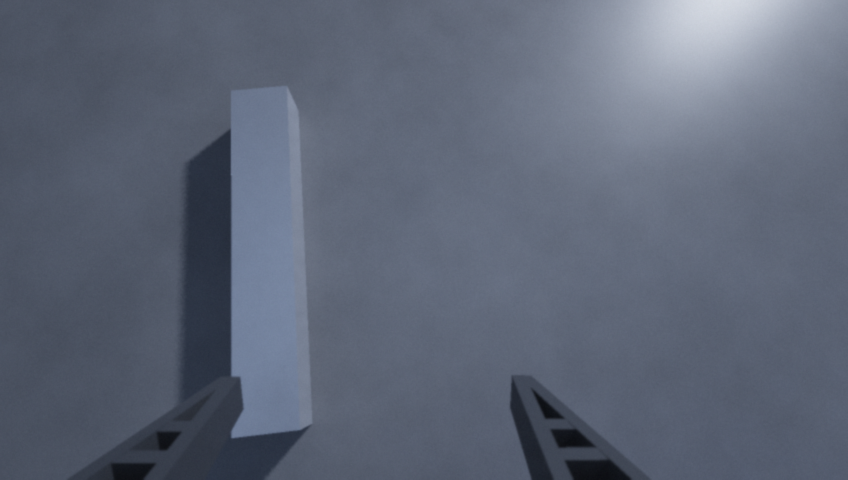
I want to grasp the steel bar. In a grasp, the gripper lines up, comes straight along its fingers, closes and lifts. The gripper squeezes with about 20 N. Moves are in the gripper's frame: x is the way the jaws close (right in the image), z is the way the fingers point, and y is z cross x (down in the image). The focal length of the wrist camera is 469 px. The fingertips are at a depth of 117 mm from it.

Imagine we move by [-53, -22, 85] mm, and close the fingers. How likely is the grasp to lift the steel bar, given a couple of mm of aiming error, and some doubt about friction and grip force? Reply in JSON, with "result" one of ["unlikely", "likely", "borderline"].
{"result": "likely"}
